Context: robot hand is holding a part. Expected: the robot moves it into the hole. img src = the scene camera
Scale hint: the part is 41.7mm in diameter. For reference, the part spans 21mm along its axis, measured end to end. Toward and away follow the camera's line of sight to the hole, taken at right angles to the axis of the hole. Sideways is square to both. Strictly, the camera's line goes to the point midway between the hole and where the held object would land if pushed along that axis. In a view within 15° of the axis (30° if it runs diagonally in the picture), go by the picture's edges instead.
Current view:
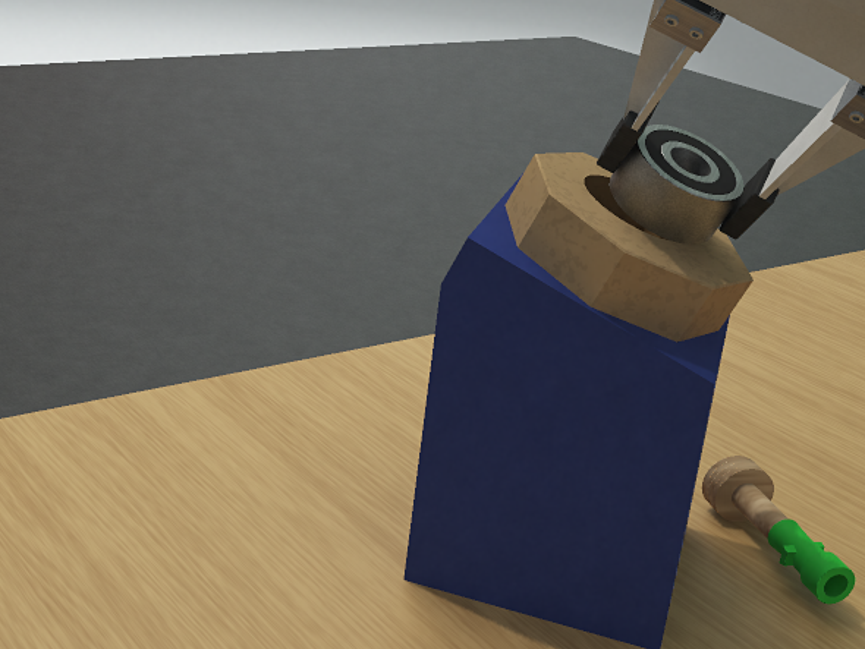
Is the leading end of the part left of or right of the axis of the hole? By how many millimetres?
7.2 mm right
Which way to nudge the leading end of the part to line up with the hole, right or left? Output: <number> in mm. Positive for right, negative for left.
-7.2
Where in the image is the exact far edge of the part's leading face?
x=676, y=181
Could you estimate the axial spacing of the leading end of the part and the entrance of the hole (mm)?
5.0
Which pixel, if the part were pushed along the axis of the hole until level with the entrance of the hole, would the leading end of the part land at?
x=654, y=216
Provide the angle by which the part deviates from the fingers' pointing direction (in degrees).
29
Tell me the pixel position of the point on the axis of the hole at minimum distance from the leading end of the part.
x=643, y=196
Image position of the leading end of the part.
x=662, y=204
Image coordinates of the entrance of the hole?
x=636, y=207
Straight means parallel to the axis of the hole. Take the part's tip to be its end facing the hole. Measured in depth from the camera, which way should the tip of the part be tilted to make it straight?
Toward the camera
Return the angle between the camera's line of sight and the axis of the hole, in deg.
73
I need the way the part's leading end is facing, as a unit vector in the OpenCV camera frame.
[-0.33, 0.72, 0.61]
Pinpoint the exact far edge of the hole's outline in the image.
x=645, y=193
